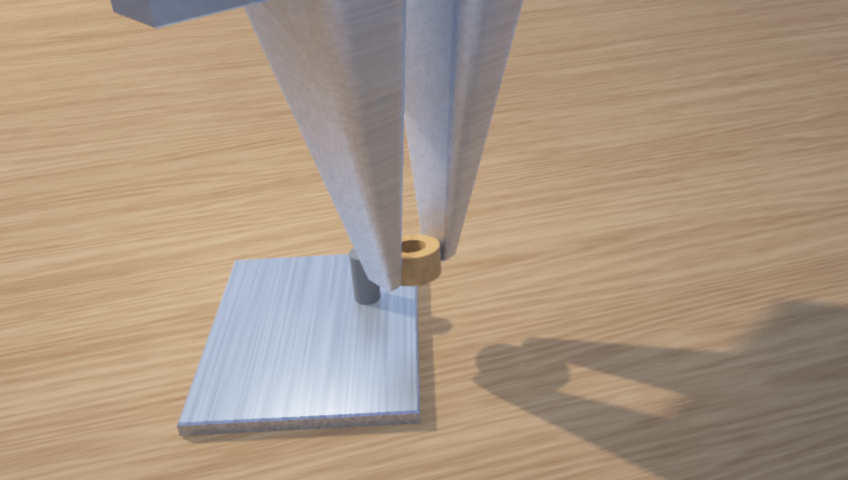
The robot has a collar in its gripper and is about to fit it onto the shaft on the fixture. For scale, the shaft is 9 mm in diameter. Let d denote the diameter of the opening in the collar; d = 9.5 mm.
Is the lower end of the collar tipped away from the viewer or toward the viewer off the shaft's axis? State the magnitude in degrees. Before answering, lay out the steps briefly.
If it were straight, the collar would be seen about 56° from end-on
It's seen about 64° from end-on
Its back end leans 64 - 56 = 8° away from the viewer, so its lower end points toward the viewer
Answer: 8 deg toward

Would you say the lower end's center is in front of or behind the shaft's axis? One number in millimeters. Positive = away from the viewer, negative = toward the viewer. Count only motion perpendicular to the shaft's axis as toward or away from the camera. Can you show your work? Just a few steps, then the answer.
Lower end at [412, 273], shaft at [362, 252]
Gap along the axis ≈ 2.7 mm
Pushed straight on, it lands at [413, 281]
Its miss has a component of 33.1 px toward the viewer
Scale that way ≈ 1.73 px/mm
Offset = 33.1 / 1.73 = 19.1 mm
Answer: -19.1

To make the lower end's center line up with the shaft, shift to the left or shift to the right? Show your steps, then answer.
Lower end at [412, 273], shaft at [362, 252]
Gap along the axis ≈ 2.7 mm
Pushed straight on, it lands at [413, 281]
Its miss has a component of 47.9 px to the right
Scale that way ≈ 3.16 px/mm
Offset = 47.9 / 3.16 = 15.2 mm
Answer: left
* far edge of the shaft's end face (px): [362, 245]
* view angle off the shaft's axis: 58 deg
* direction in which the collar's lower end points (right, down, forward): [0.08, 0.91, 0.40]
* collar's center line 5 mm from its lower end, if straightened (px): [411, 260]
